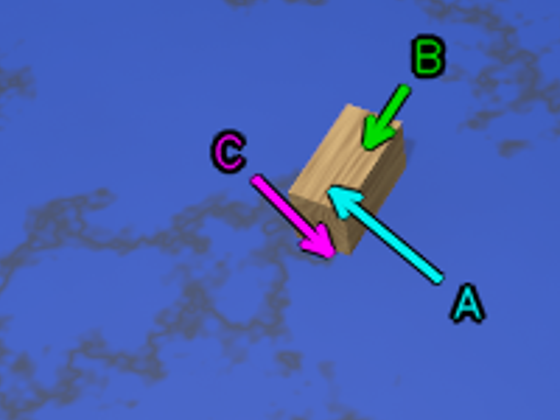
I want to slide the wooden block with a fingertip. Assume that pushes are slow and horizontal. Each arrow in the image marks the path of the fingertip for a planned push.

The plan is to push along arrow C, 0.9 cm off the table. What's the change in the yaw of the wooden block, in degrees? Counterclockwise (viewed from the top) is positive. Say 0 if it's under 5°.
46
